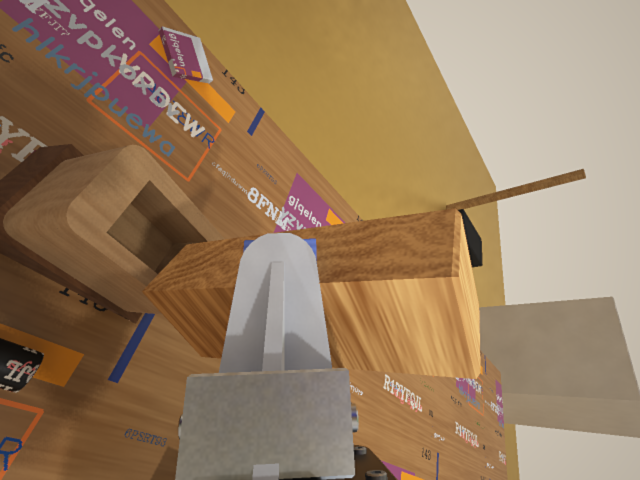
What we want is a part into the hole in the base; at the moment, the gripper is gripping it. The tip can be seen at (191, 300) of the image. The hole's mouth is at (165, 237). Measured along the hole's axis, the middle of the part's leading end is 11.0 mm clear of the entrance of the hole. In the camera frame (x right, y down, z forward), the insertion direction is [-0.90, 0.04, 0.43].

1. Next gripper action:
Swing the part's tail end 4° toward the bottom of the picture and 2° further from the camera, pivoting on its tip. Turn it 12° anticlockwise, as seen from its tail end. Move the part 24.3 mm toward the top of the picture and 4.4 mm nearer to the camera. Then push it straight in.
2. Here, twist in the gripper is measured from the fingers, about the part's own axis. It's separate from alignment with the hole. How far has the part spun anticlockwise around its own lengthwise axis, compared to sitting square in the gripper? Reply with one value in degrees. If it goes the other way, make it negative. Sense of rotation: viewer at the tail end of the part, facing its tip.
-28
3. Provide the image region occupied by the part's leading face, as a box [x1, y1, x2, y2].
[144, 249, 228, 352]
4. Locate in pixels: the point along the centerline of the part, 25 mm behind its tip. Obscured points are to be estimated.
(241, 299)
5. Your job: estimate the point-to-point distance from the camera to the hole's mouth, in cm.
14.9 cm
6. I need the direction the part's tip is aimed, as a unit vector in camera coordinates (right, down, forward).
[-0.88, 0.10, 0.46]
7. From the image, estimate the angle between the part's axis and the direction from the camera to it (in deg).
41°
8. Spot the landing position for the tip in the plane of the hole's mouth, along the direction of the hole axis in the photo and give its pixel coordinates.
(171, 299)
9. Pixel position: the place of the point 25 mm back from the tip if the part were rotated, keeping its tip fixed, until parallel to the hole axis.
(243, 303)
